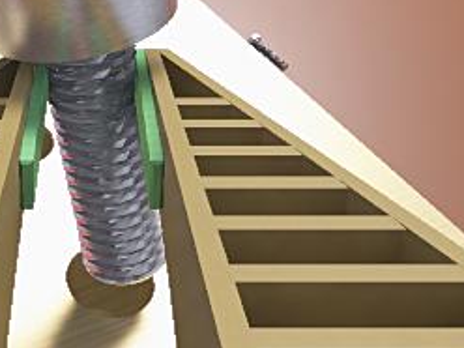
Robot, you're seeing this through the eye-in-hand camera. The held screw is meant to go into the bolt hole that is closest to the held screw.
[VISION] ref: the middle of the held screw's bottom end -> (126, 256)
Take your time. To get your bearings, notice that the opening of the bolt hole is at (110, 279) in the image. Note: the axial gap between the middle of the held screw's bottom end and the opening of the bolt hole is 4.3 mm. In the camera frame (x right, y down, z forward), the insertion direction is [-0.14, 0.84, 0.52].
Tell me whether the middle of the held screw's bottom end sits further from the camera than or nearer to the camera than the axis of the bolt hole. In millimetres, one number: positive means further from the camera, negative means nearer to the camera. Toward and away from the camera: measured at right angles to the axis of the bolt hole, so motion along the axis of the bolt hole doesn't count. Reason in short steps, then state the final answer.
Lower end at (126, 256), bolt hole at (110, 279)
Gap along the axis ≈ 4.3 mm
Pushed straight in, it lands at (122, 272)
Its miss has a component of 9.8 px further from the camera
Scale that way ≈ 4.31 px/mm
Offset = 9.8 / 4.31 = 2.3 mm
Answer: 2.3

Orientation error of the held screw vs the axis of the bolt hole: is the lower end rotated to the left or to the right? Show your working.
Lower end at (126, 256)
30 mm back along its center line: (99, 112)
If it were straight, that would be at (157, 126)
The difference has a component of 60.8 px to the left
At about 6.2 px/mm, that's 60.8 / 6.2 = 9.8 mm
Its upper end leans asin(9.8 / 30) = 19° that way, so its lower end points to the right
Answer: Right

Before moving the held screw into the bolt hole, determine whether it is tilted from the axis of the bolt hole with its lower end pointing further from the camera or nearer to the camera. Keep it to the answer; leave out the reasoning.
Nearer

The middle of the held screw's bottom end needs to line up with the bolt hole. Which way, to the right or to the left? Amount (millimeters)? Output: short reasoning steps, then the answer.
Lower end at (126, 256), bolt hole at (110, 279)
Gap along the axis ≈ 4.3 mm
Pushed straight in, it lands at (122, 272)
Its miss has a component of 10.4 px to the right
Scale that way ≈ 5.58 px/mm
Offset = 10.4 / 5.58 = 1.9 mm
Answer: Left, 1.9 mm

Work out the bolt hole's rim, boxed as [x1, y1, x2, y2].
[65, 244, 155, 317]

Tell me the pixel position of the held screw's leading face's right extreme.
(166, 256)

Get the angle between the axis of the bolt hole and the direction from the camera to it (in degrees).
41°

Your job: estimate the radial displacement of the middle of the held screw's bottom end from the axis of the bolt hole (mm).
2.9 mm
